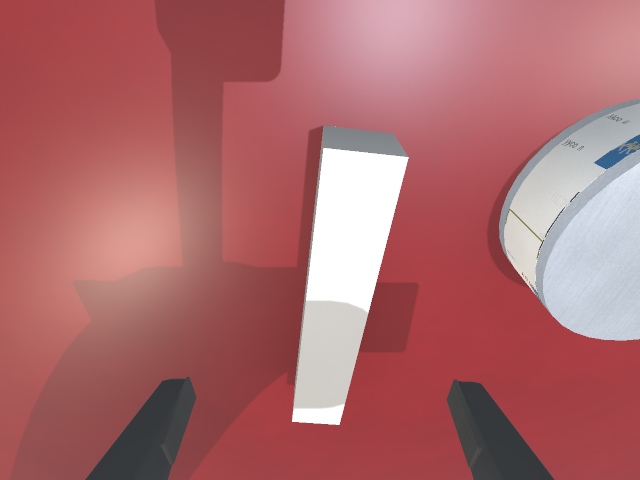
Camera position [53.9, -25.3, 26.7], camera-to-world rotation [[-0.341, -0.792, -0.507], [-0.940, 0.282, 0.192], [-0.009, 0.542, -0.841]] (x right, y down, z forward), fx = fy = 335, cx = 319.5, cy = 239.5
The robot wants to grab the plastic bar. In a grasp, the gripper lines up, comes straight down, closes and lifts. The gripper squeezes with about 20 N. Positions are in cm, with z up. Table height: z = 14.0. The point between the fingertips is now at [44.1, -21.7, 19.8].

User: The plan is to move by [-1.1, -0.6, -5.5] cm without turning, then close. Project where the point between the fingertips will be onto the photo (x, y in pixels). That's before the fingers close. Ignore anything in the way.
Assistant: [340, 295]

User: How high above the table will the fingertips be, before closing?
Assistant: 0.3 cm

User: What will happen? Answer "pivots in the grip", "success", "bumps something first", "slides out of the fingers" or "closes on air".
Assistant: success

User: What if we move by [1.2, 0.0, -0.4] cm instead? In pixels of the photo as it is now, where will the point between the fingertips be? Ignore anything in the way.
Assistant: [309, 356]

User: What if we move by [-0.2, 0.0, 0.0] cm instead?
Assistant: [322, 390]

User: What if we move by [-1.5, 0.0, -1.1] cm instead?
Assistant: [334, 384]
